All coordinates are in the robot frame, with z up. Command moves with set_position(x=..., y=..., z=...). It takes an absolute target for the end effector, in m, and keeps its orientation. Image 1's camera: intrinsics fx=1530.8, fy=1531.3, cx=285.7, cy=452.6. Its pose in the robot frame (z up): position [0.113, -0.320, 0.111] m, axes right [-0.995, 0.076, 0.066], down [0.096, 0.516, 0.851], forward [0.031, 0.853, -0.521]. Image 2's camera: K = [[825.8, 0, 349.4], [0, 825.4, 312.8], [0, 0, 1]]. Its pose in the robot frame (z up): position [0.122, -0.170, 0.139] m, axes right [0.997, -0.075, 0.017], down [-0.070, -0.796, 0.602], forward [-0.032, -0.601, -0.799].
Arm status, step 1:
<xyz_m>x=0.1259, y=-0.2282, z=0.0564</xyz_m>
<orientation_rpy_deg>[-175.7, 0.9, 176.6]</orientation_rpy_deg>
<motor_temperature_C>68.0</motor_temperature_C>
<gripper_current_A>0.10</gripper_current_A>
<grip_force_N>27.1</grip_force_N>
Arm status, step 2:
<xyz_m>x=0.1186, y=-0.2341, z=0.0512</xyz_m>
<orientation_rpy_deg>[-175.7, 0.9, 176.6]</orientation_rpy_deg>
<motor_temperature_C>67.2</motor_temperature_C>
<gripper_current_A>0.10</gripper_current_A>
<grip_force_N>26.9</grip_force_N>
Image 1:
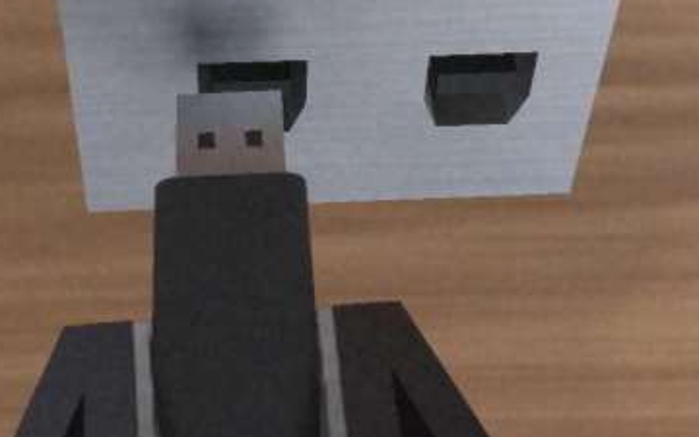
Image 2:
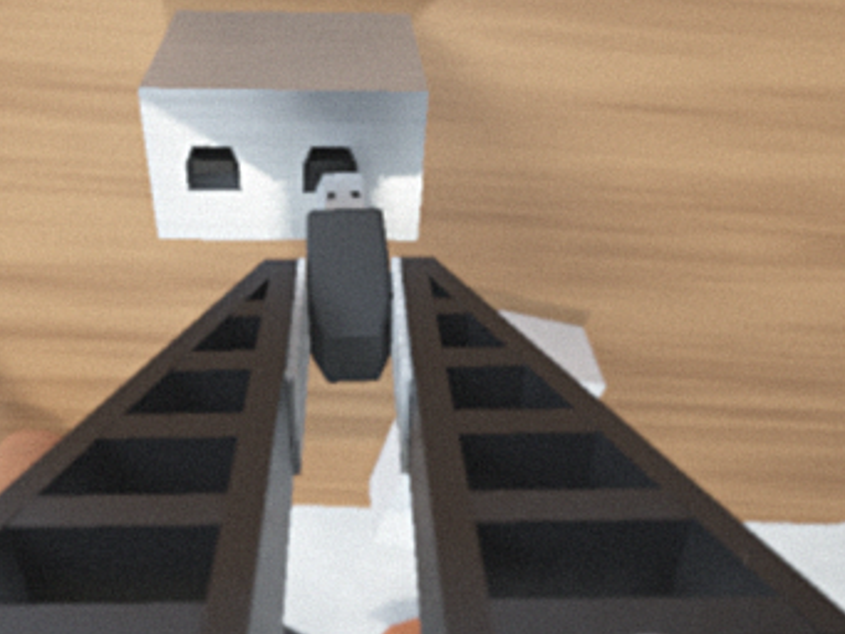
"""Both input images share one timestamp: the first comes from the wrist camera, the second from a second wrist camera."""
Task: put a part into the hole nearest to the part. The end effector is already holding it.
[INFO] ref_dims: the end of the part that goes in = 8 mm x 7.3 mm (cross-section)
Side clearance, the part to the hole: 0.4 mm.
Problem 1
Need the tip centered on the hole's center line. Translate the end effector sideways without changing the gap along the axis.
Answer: set_position(x=0.1168, y=-0.2324, z=0.0512)
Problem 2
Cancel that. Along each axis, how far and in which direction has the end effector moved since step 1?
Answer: x=-0.0073, y=-0.0059, z=-0.0052
